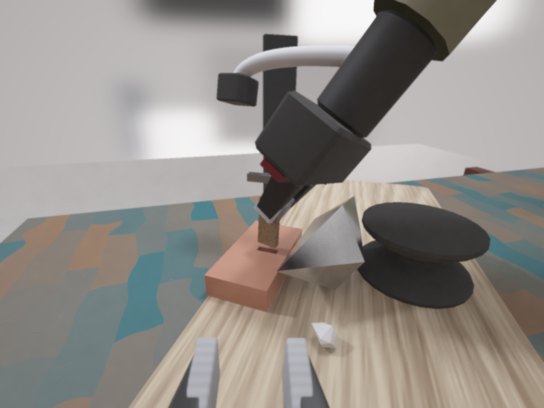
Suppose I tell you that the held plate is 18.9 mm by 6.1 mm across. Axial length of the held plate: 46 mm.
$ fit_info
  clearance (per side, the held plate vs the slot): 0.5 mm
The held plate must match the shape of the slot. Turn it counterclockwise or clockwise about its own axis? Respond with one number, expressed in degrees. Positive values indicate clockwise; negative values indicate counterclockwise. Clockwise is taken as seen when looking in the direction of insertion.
-10
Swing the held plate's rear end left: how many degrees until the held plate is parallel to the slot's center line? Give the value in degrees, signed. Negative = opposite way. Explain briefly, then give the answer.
Tip at x=267, y=243
20 mm back along its center line: x=268, y=224
If it were straight, that would be at x=267, y=224
The difference has a component of 1.0 px right
At about 1.1 px/mm, that's 1.0 / 1.1 = 0.9 mm
Its rear end leans asin(0.9 / 20) = 3° that way, so its tip points left
So: 3
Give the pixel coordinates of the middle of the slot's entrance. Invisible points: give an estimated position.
x=267, y=250
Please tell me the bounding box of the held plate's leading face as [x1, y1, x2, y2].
[257, 239, 278, 248]
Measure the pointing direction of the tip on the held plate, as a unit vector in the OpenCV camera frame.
[-0.05, 0.91, 0.40]
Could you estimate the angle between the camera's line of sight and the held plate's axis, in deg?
58 degrees
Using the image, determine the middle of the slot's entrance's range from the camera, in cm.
27.1 cm
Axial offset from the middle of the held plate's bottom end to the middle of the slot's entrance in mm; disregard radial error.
7.0 mm
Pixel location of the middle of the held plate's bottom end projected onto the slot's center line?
x=267, y=243
